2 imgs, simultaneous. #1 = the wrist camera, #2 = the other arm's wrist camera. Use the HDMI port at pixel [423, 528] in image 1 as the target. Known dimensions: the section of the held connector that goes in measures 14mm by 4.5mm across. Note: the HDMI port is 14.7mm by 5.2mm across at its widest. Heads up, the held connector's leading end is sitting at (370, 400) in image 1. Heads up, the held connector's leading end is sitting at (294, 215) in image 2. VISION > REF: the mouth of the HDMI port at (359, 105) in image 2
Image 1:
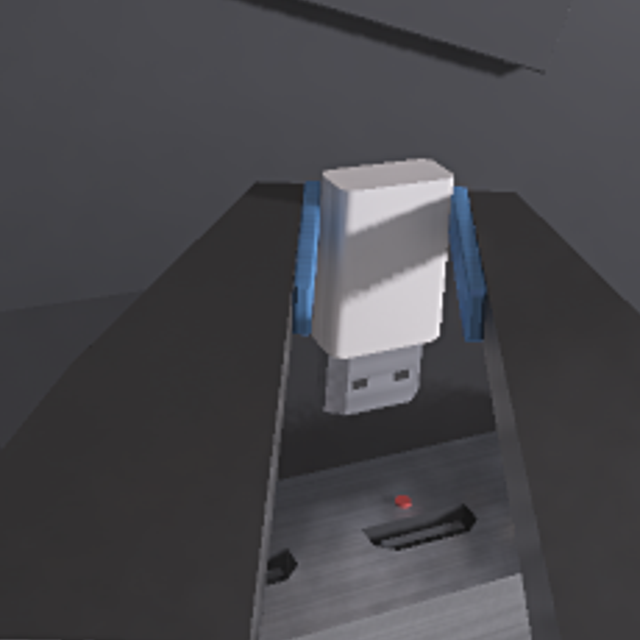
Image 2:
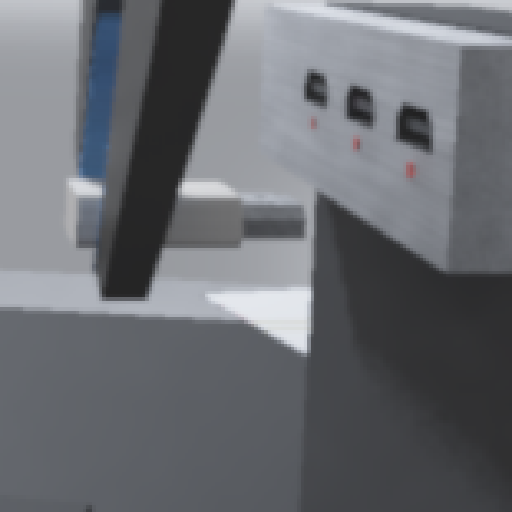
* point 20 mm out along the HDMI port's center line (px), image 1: (437, 380)
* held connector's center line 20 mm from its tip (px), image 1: (381, 259)
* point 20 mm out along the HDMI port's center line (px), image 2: (218, 103)
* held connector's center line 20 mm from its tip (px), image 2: (153, 213)
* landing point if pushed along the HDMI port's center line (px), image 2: (353, 215)
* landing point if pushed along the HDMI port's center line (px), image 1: (365, 458)
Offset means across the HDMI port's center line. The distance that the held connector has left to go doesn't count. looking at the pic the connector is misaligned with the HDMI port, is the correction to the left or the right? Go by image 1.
to the right
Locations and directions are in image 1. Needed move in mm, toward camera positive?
13 mm
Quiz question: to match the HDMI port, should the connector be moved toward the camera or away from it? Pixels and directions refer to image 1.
Toward it
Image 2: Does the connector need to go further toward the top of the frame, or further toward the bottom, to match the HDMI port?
Further toward the top
